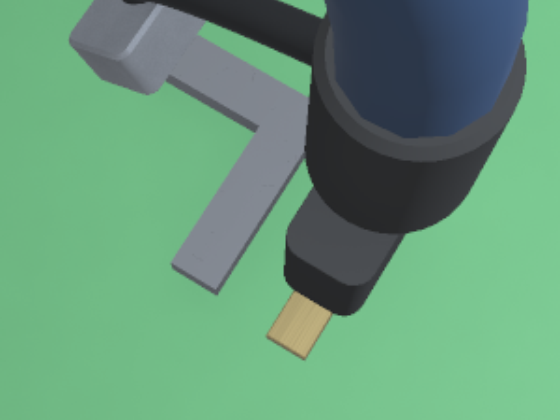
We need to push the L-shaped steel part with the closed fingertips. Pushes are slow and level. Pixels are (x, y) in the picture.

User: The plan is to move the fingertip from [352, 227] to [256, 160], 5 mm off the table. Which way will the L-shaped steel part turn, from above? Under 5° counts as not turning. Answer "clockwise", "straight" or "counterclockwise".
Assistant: straight
